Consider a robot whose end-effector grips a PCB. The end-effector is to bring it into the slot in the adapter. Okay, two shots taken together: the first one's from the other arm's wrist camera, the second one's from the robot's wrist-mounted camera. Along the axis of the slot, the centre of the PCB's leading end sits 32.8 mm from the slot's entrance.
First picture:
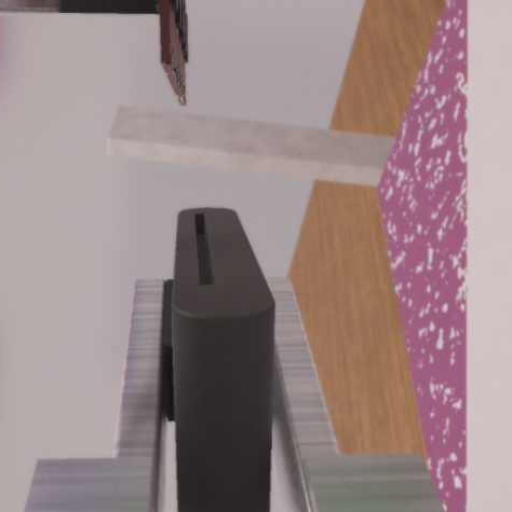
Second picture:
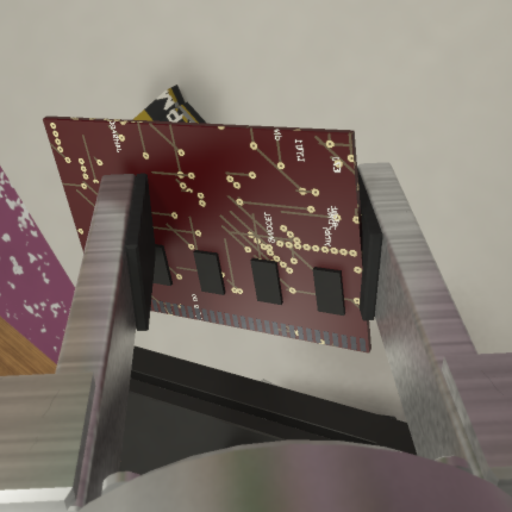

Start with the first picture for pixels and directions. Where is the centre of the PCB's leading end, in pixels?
(176, 90)
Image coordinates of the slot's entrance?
(202, 240)
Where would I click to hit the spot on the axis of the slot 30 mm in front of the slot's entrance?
(200, 103)
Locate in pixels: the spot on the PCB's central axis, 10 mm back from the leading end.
(175, 40)
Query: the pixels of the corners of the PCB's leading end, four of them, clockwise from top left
(161, 66), (171, 65), (185, 105), (179, 105)
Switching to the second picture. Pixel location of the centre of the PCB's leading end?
(222, 322)
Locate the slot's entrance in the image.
(239, 406)
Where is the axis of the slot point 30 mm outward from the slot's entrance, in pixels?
(232, 318)
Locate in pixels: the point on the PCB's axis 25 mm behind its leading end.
(203, 232)
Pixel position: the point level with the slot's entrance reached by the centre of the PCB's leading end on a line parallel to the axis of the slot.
(230, 420)
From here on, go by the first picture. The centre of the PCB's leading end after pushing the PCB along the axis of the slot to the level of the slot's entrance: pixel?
(180, 240)
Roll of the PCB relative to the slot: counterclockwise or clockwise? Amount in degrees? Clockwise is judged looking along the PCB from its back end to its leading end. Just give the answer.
2 deg clockwise
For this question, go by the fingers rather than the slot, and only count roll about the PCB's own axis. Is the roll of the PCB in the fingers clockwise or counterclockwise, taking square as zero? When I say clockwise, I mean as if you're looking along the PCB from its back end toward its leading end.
clockwise
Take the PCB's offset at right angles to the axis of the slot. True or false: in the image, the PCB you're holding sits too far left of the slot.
True
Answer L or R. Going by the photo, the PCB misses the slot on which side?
L
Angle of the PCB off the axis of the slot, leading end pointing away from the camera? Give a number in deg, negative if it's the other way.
-6
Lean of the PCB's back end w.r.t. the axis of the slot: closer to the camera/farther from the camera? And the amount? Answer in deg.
6 deg farther
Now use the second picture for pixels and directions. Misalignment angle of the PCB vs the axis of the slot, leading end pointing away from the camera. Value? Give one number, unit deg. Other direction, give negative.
-3
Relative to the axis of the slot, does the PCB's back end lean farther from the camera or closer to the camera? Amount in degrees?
3 deg farther
